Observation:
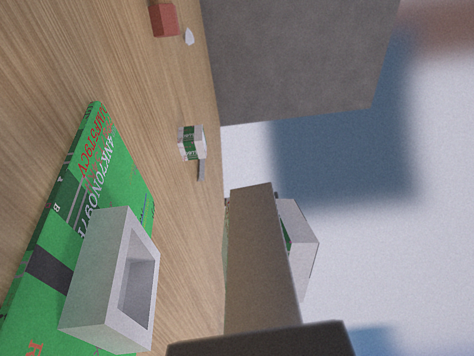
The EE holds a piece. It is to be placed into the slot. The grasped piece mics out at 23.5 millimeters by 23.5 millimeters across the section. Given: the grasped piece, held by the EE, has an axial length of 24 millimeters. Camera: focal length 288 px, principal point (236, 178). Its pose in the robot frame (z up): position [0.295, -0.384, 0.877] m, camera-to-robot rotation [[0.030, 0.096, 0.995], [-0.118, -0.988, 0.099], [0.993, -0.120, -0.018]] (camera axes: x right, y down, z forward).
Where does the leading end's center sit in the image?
(226, 248)
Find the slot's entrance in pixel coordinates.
(139, 279)
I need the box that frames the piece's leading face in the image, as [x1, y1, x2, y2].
[221, 197, 233, 305]
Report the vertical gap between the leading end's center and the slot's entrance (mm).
33.2 mm
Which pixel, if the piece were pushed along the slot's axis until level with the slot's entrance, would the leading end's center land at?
(123, 260)
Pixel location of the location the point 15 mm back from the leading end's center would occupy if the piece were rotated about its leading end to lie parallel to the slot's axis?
(273, 243)
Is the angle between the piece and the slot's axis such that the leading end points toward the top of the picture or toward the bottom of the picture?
Up
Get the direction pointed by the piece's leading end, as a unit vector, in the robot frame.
[-0.18, 0.13, -0.97]
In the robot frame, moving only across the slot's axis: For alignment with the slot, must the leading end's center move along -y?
Yes
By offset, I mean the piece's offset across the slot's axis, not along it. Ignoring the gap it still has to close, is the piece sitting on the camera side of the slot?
Yes
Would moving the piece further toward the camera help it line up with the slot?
No
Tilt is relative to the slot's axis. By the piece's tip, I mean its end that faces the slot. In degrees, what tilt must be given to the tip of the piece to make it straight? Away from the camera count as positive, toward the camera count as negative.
+12°
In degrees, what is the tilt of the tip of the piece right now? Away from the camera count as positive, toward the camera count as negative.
-12°
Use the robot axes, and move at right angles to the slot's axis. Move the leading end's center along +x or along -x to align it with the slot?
+x
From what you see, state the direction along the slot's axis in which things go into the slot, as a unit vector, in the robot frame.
[0.00, 0.00, -1.00]
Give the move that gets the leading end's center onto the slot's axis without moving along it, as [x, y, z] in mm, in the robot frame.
[12.2, -9.0, 0.0]
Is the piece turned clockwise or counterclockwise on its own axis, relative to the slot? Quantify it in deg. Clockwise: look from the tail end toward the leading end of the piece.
Clockwise, 23 degrees
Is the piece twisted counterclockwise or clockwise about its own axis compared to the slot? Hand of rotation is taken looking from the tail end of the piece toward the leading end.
Clockwise
